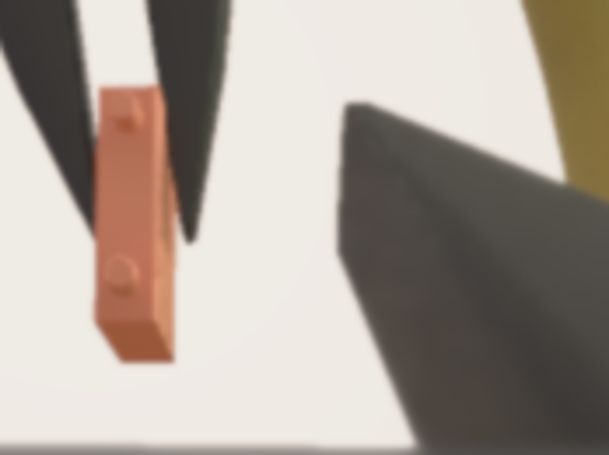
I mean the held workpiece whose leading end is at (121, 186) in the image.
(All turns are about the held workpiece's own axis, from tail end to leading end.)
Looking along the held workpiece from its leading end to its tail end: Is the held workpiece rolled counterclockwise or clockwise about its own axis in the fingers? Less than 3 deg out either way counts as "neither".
clockwise
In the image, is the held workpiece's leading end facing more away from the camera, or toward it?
toward
